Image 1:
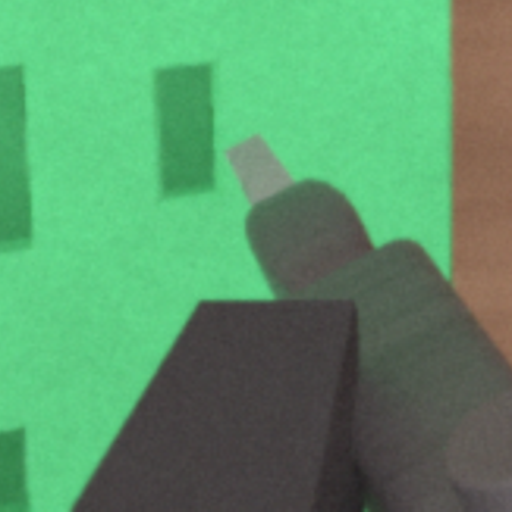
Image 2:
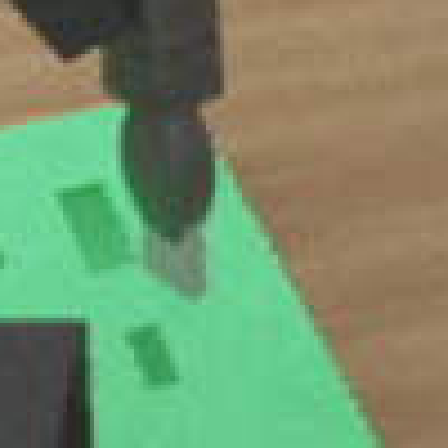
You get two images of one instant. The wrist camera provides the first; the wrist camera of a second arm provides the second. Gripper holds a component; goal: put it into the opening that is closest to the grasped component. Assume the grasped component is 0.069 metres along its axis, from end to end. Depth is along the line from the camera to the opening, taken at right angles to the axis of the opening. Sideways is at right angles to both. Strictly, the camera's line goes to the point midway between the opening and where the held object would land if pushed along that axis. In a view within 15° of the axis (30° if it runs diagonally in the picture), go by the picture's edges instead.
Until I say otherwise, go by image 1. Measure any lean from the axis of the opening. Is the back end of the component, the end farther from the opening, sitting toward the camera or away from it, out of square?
Toward the camera
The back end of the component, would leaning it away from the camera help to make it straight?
Yes
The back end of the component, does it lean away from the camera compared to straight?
No
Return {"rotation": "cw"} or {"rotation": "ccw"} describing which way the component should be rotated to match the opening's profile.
{"rotation": "cw"}
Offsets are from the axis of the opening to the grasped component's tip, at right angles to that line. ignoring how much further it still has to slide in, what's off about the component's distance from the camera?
it's too far
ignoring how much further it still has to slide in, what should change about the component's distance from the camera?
make it closer
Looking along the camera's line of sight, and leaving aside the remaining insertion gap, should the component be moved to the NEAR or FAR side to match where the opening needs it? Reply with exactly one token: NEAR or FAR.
NEAR
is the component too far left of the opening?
no
